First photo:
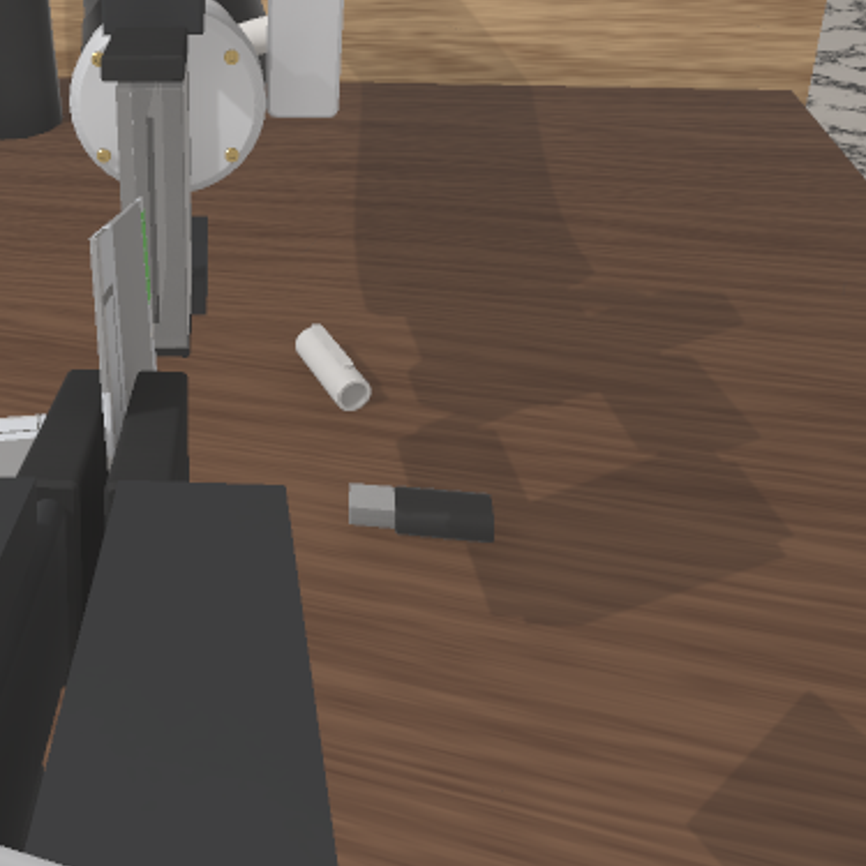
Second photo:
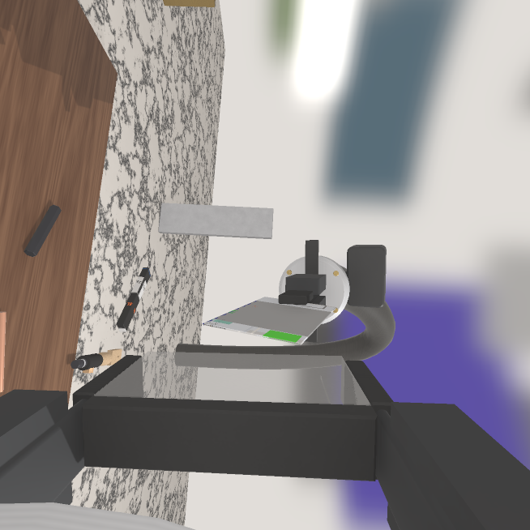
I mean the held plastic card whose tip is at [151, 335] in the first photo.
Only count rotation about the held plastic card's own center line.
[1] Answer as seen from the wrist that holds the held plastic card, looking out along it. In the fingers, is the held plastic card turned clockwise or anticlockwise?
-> anticlockwise
